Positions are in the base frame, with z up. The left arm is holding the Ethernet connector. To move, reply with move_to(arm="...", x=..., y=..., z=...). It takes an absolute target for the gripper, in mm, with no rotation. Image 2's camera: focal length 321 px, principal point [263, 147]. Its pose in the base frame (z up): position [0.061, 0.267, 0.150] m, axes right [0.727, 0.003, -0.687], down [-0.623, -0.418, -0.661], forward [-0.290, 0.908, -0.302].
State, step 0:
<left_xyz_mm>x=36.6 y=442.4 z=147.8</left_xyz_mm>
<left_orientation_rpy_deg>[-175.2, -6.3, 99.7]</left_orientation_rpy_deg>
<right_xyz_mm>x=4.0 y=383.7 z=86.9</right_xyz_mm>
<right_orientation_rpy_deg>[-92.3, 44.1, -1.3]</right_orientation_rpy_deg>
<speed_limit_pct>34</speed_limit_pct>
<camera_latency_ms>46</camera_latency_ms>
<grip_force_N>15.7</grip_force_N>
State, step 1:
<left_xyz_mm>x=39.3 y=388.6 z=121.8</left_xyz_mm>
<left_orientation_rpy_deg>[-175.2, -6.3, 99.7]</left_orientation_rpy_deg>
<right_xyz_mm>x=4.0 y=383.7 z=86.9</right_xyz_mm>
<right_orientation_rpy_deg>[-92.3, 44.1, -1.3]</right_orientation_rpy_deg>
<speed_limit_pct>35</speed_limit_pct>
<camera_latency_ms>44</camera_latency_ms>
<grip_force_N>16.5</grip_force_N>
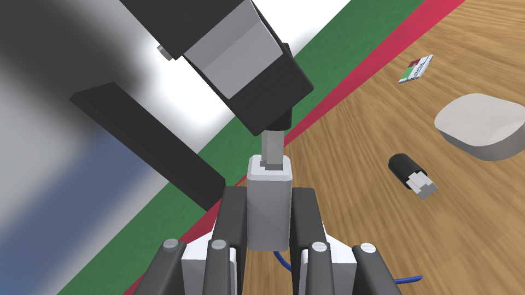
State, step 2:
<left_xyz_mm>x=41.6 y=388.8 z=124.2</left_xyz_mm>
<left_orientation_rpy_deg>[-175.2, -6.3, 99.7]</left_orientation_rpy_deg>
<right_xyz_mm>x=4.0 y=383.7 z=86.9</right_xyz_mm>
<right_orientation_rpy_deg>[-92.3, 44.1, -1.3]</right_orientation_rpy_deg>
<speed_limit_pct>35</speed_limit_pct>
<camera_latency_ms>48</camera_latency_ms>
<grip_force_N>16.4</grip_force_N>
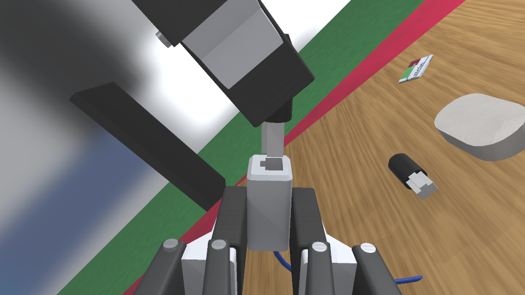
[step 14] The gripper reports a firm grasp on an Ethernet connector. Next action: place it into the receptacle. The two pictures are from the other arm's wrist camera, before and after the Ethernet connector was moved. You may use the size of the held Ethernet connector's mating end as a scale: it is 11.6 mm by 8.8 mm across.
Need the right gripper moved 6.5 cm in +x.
move_to(arm="right", x=69.0, y=383.7, z=86.9)
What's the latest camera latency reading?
48 ms
